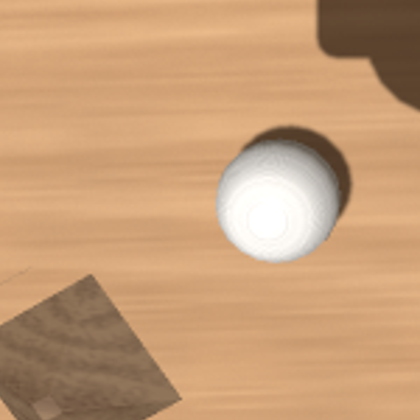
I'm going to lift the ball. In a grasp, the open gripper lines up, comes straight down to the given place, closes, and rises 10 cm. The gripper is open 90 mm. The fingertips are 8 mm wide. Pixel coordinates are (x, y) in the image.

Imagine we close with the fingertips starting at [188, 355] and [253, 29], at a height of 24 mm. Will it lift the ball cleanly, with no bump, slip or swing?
No
